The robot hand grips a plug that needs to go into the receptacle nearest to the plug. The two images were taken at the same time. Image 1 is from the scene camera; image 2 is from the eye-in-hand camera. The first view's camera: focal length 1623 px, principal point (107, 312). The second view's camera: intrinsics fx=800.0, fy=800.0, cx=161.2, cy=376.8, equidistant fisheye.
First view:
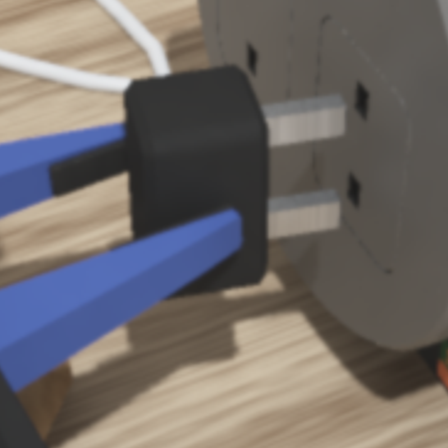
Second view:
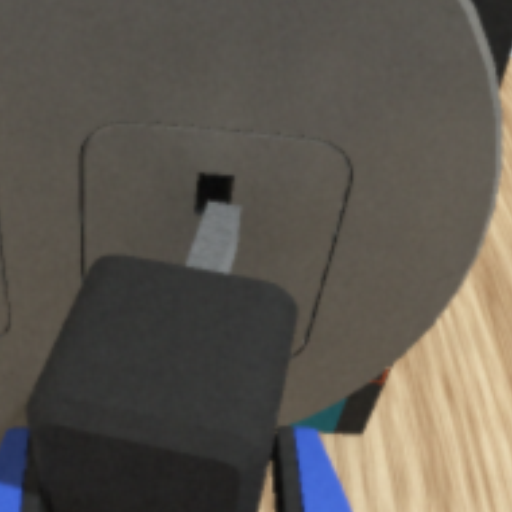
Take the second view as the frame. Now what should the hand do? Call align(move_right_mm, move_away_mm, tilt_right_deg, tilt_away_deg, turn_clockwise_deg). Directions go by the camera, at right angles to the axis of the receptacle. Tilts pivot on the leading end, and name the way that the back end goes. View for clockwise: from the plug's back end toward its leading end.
align(-1.9, -0.8, 12, 1, 3)
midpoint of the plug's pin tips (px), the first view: (341, 162)
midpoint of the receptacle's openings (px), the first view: (357, 147)
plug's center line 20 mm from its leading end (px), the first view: (236, 178)
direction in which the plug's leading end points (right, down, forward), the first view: [0.98, -0.16, 0.09]
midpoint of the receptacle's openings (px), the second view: (205, 258)
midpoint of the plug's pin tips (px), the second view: (219, 285)
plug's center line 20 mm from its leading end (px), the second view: (183, 399)
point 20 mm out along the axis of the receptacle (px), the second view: (202, 371)
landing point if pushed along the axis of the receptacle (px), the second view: (219, 262)
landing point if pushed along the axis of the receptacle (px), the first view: (362, 155)
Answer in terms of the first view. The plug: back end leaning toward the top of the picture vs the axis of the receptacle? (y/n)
yes
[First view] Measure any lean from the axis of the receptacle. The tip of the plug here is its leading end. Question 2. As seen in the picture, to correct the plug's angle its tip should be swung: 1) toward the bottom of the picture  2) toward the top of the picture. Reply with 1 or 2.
2
